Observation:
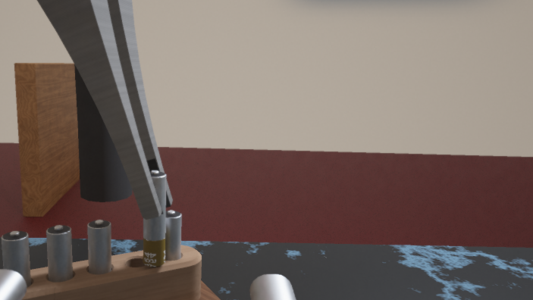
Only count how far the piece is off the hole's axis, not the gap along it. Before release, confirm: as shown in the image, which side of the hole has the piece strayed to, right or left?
Right
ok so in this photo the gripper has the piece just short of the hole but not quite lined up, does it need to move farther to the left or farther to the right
farther to the left
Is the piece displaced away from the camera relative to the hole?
No
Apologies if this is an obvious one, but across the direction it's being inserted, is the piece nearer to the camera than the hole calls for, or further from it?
nearer
